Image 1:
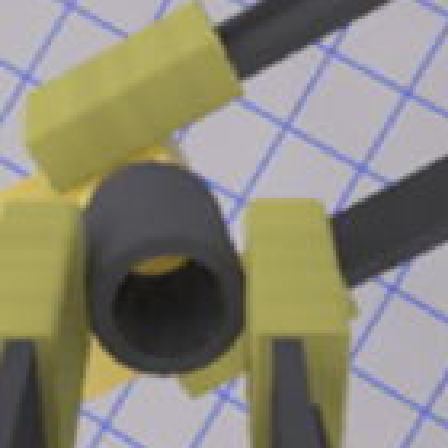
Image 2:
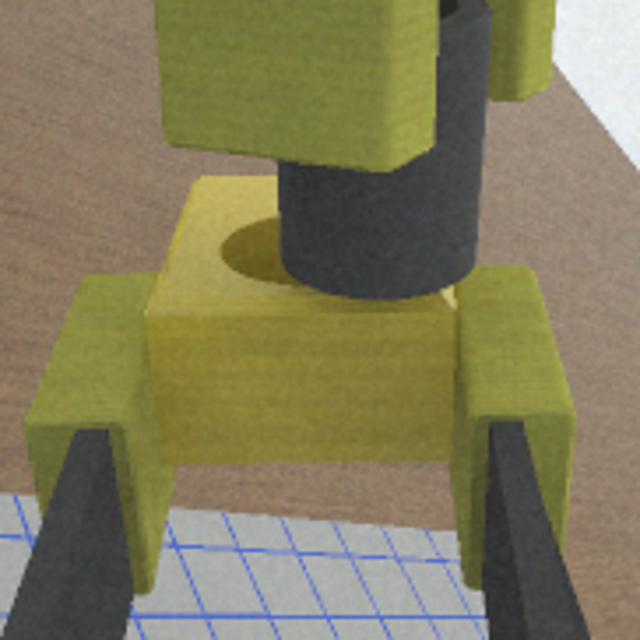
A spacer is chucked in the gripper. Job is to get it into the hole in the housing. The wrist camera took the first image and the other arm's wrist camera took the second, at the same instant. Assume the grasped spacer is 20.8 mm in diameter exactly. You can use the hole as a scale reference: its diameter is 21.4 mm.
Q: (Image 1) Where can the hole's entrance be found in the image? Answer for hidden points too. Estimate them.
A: (127, 281)
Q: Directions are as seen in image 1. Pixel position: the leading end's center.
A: (152, 228)
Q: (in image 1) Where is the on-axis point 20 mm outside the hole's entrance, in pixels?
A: (131, 350)
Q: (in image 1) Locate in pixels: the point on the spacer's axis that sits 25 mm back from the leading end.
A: (169, 305)
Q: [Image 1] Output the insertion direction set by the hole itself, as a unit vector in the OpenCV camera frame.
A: [-0.10, -0.52, 0.85]
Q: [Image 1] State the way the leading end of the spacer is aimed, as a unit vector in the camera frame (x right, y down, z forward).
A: [-0.14, -0.48, 0.87]
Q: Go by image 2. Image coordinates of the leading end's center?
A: (378, 253)
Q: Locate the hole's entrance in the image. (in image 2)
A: (315, 246)
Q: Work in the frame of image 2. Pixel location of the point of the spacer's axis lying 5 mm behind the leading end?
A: (378, 209)
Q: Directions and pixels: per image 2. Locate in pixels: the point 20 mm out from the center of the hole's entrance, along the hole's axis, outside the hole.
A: (308, 65)
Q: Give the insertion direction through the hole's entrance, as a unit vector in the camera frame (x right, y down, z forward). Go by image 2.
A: [0.02, 0.84, 0.54]
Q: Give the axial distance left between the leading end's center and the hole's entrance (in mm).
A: 2 mm
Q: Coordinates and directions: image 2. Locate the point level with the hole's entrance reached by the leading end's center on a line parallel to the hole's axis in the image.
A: (378, 274)
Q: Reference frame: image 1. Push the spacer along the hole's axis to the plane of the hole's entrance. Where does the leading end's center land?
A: (151, 221)
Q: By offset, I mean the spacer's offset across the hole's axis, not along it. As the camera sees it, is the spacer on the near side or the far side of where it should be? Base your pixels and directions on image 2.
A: the near side
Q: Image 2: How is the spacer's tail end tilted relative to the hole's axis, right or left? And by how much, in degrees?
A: right, 1 degree
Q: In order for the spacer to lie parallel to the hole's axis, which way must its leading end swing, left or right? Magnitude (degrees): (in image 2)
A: right, 1 degree
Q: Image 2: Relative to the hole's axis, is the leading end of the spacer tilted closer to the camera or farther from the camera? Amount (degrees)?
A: farther, 4 degrees
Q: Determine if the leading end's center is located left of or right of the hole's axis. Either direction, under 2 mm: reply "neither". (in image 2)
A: right
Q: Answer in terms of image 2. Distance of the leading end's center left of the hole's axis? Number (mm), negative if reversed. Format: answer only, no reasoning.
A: -7
